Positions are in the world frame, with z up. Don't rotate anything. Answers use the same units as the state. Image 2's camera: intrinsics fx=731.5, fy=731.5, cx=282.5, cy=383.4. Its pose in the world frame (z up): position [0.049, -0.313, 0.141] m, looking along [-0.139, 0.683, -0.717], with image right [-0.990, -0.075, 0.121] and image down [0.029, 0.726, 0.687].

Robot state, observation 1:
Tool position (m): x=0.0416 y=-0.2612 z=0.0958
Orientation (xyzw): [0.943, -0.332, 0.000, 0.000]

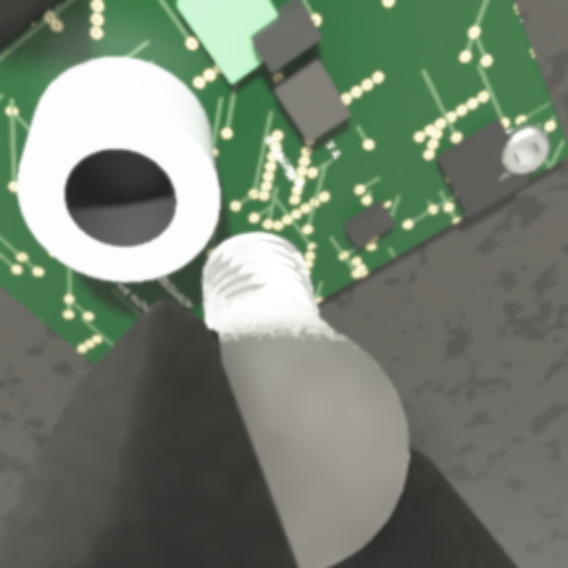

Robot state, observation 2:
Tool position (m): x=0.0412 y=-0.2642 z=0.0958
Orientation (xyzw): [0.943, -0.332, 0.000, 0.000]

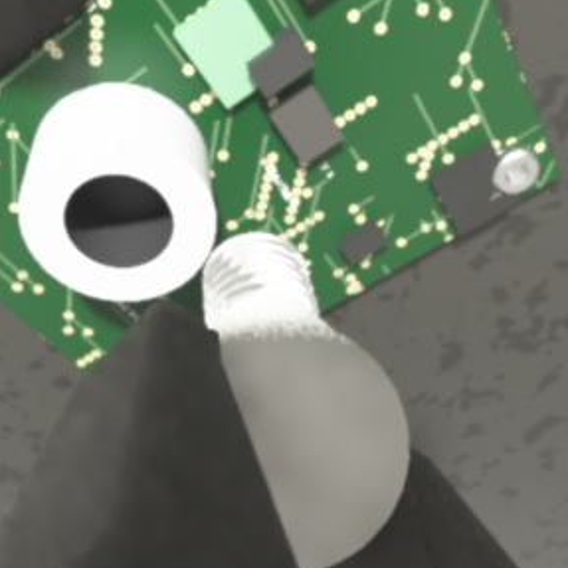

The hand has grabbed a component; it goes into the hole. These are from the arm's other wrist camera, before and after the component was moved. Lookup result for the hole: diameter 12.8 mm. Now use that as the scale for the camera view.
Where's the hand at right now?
x=0.0412 y=-0.2642 z=0.0958
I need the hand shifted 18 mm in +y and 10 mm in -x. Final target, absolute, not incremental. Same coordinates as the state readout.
x=0.0312 y=-0.2462 z=0.0958
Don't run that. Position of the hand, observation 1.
x=0.0416 y=-0.2612 z=0.0958
